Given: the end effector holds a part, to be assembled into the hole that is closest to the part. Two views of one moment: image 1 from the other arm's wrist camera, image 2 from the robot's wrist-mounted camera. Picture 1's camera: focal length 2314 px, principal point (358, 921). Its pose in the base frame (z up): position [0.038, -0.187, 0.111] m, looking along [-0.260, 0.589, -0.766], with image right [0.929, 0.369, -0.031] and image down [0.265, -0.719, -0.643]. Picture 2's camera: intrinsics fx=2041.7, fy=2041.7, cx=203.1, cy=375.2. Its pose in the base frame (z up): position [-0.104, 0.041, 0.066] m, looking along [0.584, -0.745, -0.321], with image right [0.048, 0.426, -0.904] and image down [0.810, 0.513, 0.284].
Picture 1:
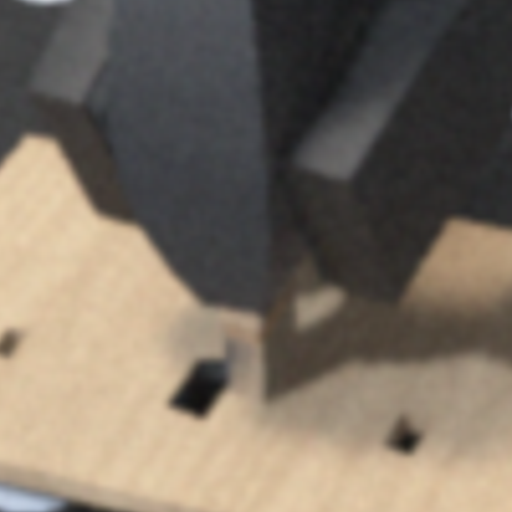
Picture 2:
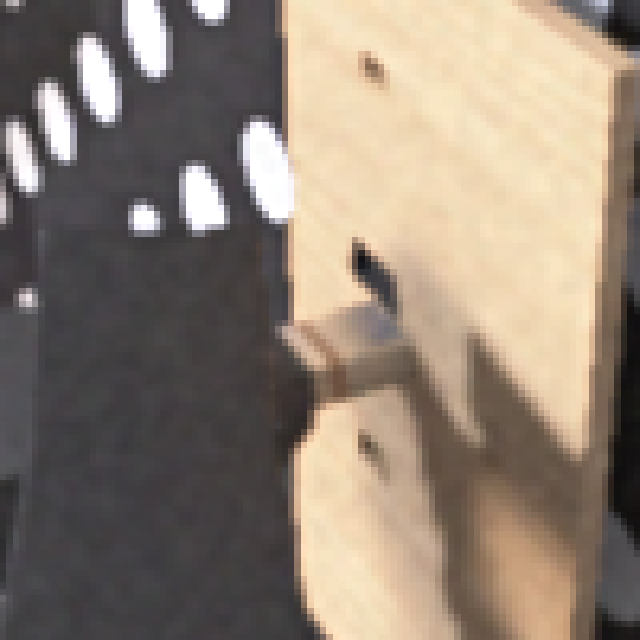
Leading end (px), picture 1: (262, 373)
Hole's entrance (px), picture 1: (203, 386)
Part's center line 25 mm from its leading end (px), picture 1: (238, 54)
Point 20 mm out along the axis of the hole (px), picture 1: (178, 137)
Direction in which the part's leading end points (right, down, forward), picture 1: [0.03, 0.64, 0.77]
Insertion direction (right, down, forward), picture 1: [0.03, 0.64, 0.77]
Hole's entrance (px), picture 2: (373, 276)
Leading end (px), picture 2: (390, 336)
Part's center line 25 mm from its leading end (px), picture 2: (57, 442)
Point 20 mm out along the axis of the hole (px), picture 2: (110, 356)
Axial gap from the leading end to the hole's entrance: 0 mm
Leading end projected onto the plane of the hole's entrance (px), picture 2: (392, 336)
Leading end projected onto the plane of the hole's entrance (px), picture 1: (262, 375)
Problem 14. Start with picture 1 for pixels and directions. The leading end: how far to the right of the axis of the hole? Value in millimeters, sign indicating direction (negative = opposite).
4
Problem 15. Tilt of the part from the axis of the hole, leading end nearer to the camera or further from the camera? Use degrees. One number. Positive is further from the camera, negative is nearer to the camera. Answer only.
0
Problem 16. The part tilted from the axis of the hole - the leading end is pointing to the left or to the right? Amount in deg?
0°
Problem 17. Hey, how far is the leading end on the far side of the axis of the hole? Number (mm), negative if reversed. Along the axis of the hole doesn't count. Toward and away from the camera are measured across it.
1
